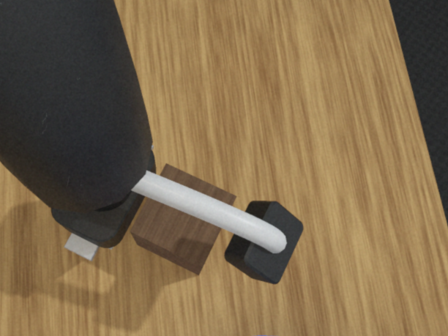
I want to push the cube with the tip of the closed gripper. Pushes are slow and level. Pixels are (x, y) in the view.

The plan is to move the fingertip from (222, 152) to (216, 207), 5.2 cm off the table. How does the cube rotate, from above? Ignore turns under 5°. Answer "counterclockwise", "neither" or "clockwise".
clockwise
